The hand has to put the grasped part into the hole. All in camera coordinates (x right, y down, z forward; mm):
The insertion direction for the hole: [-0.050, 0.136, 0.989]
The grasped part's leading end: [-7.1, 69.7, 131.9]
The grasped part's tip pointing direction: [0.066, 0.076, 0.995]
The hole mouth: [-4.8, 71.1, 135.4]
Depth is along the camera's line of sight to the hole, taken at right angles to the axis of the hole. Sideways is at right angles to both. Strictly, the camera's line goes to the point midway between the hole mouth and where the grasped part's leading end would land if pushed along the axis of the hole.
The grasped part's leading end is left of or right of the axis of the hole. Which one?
left
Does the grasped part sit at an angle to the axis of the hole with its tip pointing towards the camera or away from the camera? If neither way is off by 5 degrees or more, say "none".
none
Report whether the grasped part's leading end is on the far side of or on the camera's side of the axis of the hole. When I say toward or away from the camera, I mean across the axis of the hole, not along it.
camera's side
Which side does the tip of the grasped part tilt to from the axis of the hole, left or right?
right
